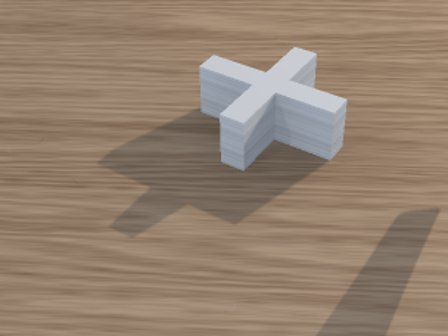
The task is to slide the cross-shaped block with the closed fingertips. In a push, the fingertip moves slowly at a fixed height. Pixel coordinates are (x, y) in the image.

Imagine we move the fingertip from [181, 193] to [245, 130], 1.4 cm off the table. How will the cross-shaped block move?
It slides along with almost no turn.
